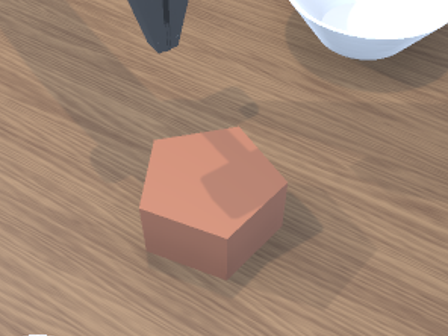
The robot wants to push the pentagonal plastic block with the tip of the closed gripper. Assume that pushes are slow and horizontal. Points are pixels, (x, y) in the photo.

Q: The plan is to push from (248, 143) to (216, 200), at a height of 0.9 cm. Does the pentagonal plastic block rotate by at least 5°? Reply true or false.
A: false
